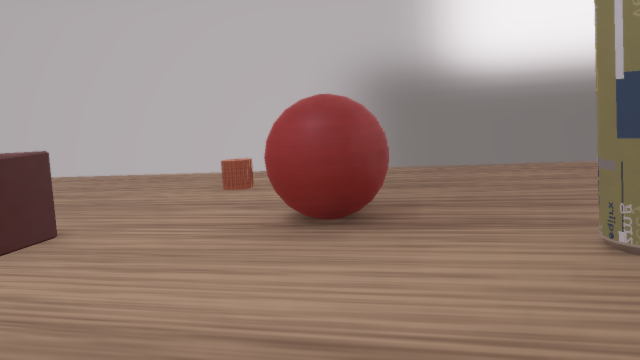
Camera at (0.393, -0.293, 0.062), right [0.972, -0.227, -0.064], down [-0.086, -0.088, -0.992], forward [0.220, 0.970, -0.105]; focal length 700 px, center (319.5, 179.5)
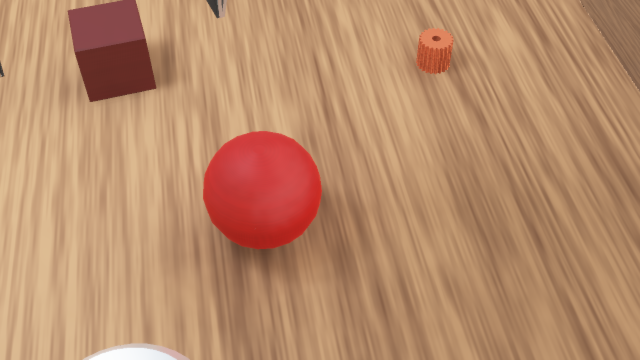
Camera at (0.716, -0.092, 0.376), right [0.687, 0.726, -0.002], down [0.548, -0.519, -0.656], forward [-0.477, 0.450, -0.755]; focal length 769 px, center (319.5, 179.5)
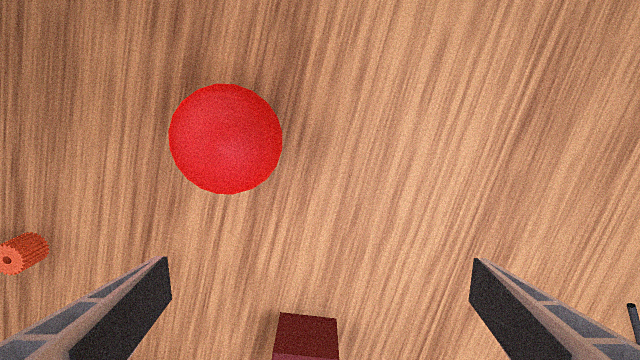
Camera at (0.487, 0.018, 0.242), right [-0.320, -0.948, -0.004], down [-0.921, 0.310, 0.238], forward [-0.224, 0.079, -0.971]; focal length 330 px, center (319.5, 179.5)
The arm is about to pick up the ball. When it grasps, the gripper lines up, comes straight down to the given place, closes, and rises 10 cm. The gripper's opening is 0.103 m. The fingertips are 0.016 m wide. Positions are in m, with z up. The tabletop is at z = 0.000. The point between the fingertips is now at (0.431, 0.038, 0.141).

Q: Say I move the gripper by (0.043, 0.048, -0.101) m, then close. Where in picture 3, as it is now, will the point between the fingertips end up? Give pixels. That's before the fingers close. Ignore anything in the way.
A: (225, 156)

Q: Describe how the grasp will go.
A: It's held firmly, and lifts cleanly.

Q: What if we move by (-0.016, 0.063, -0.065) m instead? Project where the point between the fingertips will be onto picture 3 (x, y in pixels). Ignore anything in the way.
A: (223, 274)

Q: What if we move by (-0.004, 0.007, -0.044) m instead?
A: (309, 241)
